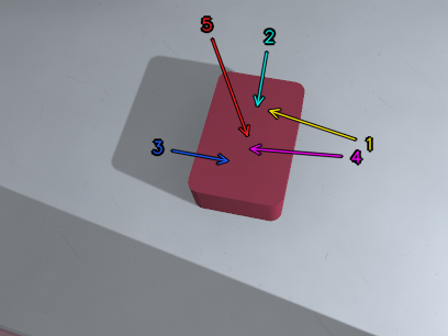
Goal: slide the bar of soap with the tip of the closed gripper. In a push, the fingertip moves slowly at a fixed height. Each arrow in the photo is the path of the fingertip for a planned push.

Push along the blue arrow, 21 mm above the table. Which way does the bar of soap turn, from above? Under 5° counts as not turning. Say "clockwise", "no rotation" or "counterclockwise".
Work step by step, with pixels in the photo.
The push goes from [172, 150] to [227, 160].
In the photo, it goes mostly right.
The center of mass is at [249, 144]. Projected to the push's height, it's at [249, 139].
The push's line passes below the center of mass.
Pushing right, below the center of mass, turns it counterclockwise.
Answer: counterclockwise
